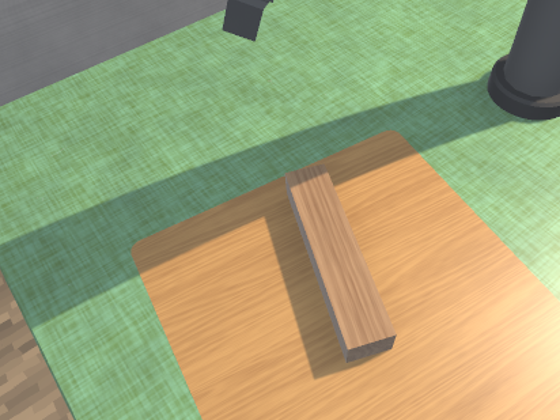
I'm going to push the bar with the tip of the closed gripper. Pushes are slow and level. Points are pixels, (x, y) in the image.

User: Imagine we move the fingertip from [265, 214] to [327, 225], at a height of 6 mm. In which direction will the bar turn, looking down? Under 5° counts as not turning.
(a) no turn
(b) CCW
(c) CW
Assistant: c
